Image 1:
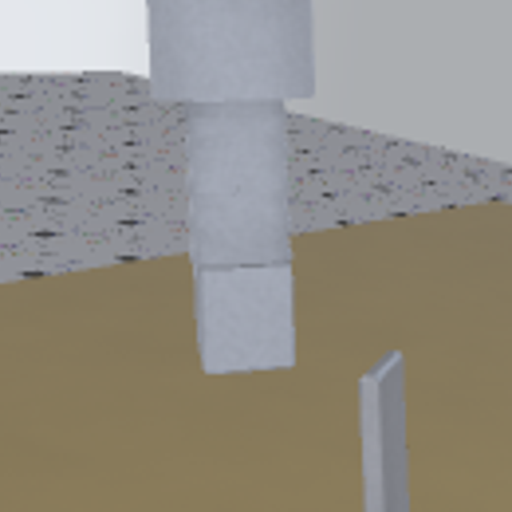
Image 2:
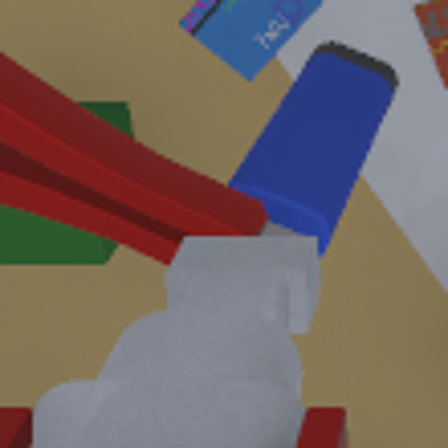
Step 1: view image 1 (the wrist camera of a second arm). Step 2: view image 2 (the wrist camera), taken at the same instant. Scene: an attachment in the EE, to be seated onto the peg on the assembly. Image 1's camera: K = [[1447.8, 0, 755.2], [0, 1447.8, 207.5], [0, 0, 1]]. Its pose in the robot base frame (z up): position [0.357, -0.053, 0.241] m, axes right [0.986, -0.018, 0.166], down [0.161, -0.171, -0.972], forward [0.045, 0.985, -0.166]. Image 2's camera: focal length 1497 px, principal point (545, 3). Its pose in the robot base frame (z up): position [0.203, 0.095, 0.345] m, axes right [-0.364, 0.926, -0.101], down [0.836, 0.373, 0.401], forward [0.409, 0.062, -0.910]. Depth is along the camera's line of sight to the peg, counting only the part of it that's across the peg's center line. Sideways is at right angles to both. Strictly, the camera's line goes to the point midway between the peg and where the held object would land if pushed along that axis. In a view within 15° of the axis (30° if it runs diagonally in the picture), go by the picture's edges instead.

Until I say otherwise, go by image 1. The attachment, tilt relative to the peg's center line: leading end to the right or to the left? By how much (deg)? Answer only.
1 deg left
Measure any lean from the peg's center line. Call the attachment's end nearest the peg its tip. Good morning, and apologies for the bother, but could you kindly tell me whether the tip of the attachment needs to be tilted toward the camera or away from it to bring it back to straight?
Away
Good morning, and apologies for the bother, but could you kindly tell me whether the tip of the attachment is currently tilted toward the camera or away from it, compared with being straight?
Toward
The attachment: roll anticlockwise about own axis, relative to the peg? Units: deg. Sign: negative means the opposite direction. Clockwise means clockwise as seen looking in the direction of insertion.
23
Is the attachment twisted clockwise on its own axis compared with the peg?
no
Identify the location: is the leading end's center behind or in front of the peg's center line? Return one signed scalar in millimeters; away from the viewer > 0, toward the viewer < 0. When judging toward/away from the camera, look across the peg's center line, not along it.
5.7
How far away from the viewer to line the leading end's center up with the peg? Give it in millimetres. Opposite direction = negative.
-5.7
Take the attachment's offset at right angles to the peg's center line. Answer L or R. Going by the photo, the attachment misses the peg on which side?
L
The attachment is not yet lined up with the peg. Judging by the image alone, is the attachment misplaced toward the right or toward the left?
Toward the left
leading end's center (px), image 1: (244, 353)
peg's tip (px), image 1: (381, 363)
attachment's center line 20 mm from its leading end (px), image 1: (235, 149)
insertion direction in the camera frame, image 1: [0.00, 0.99, 0.17]
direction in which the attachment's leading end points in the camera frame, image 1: [0.00, 0.99, 0.13]
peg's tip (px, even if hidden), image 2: (204, 351)
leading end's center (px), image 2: (253, 265)
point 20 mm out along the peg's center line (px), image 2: (157, 438)
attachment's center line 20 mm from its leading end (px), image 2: (218, 347)
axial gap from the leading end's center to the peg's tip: 0.5 mm
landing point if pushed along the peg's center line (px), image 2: (254, 263)
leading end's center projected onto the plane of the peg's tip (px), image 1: (244, 358)
